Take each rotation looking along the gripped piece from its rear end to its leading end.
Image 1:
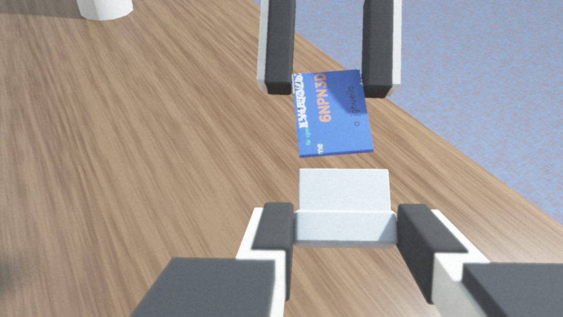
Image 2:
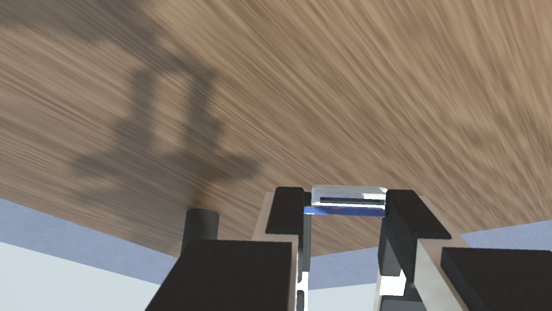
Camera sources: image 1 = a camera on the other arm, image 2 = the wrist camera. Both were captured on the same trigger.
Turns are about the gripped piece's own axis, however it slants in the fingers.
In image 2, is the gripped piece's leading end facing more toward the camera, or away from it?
away
